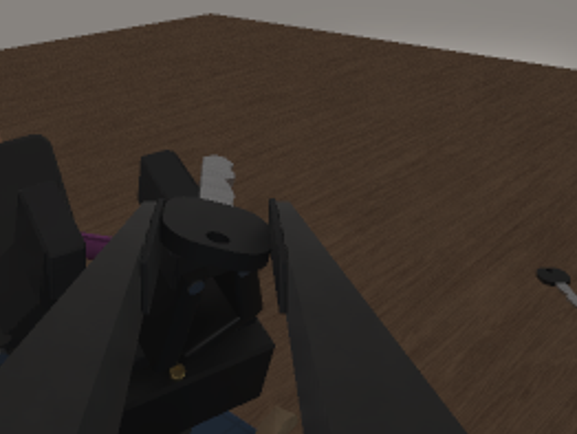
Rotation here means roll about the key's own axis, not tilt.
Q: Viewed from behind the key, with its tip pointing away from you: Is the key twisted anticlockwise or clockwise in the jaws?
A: Clockwise
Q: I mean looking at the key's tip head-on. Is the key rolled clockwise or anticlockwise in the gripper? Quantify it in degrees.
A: 15° anticlockwise
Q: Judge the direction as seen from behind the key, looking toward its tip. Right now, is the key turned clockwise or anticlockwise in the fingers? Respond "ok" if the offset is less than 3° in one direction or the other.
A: Clockwise
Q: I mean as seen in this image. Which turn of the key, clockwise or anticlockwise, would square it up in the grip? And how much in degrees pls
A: 15° anticlockwise
